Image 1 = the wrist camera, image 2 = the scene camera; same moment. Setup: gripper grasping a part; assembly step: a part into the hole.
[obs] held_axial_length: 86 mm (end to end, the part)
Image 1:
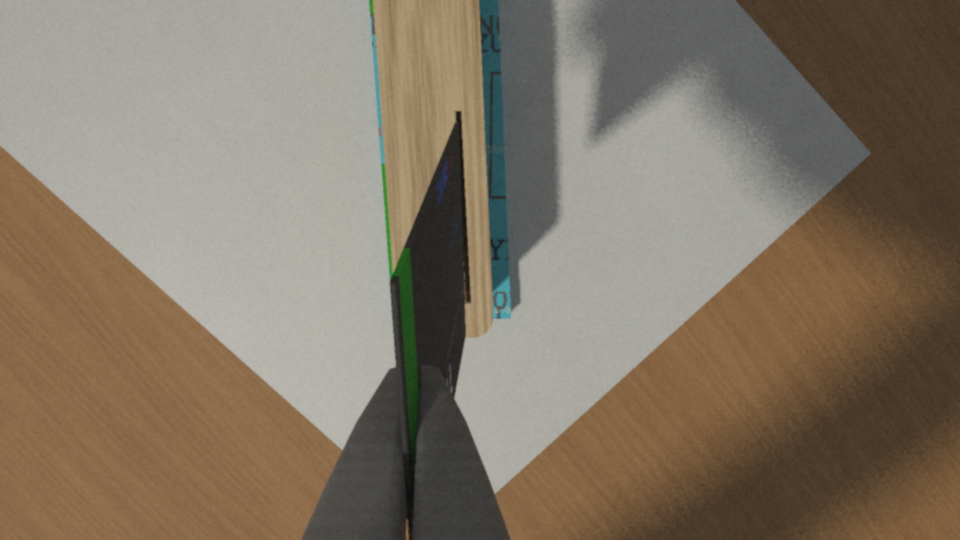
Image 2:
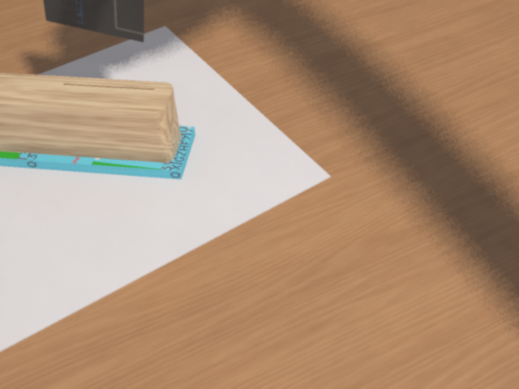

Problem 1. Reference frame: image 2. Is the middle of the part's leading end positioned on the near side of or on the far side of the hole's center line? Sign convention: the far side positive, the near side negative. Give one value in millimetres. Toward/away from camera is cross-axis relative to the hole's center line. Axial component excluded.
0.2
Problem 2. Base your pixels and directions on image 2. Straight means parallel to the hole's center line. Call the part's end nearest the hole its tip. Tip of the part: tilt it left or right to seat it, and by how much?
Right by 8°
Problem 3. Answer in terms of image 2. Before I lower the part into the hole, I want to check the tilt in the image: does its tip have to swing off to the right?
Yes
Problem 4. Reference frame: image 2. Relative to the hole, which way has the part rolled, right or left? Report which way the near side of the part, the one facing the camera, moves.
Left
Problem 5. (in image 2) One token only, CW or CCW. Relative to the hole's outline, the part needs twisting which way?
CCW
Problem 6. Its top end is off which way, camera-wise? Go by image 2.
Toward the camera.
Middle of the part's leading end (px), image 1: [460, 234]
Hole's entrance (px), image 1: [463, 209]
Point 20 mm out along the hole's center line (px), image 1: [461, 221]
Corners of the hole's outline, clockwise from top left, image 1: [455, 114], [461, 113], [470, 300], [465, 300]
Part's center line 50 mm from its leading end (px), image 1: [435, 334]
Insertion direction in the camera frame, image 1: [0.00, -0.23, 0.97]
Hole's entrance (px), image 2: [108, 86]
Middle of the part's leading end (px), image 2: [95, 31]
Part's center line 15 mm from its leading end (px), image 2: [93, 8]
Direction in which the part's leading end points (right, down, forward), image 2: [-0.13, 0.61, 0.78]
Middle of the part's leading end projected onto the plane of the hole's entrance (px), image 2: [108, 86]
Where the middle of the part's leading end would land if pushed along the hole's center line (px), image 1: [464, 209]
